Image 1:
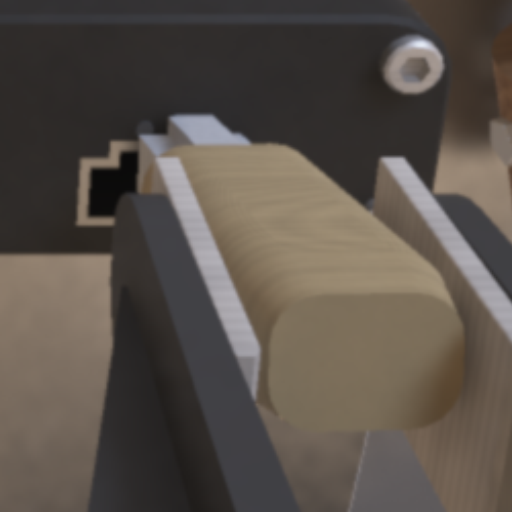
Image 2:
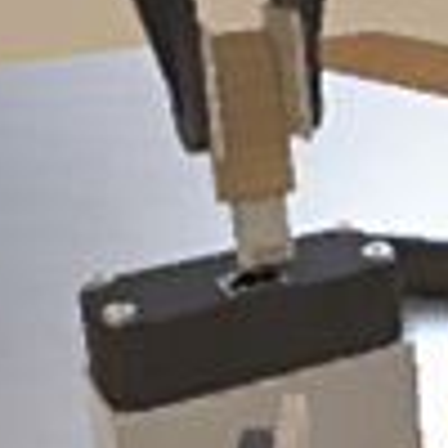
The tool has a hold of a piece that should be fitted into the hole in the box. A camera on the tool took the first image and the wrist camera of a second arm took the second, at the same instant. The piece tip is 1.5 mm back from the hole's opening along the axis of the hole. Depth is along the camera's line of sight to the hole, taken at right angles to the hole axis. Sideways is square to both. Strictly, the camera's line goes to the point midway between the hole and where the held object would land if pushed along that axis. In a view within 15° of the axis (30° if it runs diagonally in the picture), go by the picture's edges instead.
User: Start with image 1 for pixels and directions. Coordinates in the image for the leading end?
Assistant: (188, 162)

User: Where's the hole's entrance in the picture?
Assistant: (139, 192)

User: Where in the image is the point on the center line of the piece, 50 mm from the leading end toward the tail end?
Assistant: (353, 347)

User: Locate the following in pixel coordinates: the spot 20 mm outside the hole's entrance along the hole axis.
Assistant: (173, 295)

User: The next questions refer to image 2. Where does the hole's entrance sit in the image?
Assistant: (252, 280)

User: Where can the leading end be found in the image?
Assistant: (266, 262)

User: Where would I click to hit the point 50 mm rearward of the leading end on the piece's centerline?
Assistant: (234, 44)

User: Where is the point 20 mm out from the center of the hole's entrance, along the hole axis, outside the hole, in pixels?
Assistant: (243, 195)

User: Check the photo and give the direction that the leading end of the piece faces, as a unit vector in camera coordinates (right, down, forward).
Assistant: [0.14, 0.99, 0.08]

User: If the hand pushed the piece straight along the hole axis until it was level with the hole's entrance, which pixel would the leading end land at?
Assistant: (267, 268)

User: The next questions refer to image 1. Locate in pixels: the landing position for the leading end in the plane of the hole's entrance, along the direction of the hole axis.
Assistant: (186, 155)

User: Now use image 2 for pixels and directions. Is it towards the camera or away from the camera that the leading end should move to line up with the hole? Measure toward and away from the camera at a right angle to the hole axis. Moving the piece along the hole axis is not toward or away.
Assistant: Towards

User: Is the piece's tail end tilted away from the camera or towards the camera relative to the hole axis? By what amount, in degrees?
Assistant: Away, 14°

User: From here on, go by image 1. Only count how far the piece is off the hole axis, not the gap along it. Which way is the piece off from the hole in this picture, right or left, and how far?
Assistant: Right, 7 mm

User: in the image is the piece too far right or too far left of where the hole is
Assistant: too far right
